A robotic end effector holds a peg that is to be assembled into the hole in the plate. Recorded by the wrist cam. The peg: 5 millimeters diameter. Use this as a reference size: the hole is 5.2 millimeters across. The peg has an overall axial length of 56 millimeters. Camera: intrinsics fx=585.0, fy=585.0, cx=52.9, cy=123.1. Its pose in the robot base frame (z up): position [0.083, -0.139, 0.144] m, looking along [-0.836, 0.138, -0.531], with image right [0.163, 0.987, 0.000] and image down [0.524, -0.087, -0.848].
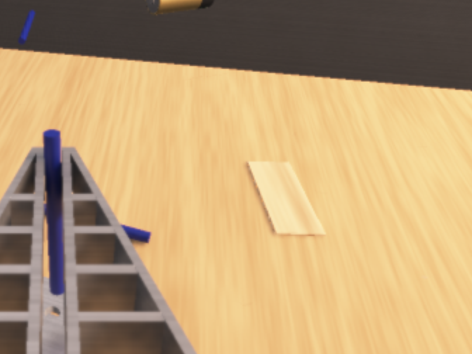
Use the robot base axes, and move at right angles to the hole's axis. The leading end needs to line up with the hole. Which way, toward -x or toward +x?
-x

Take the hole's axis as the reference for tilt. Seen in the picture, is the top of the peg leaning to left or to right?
left

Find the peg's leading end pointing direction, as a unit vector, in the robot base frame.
[0.13, 0.01, -0.99]

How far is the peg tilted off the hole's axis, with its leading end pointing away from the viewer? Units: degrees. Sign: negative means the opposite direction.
-7

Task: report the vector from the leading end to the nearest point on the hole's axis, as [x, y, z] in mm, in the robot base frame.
[-1.5, -1.4, 0.0]
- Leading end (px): [57, 290]
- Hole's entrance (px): [52, 312]
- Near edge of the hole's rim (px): [52, 319]
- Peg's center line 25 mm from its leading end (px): [55, 224]
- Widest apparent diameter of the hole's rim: 16 px
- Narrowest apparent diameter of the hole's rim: 13 px
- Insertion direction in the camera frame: [0.00, 0.85, 0.53]
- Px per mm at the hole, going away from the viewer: 2.4
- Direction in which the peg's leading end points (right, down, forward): [0.03, 0.91, 0.42]
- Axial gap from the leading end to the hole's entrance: 12 mm
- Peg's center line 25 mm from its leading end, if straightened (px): [57, 231]
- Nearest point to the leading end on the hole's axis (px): [52, 287]
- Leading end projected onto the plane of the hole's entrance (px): [57, 315]
